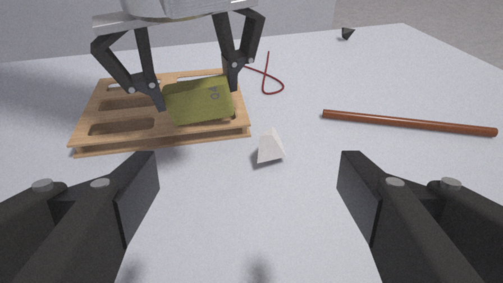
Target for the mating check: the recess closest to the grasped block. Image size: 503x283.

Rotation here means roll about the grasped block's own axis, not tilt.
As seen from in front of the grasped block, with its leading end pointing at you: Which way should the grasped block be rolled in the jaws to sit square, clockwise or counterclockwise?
Clockwise
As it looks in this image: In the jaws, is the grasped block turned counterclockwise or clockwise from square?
Clockwise
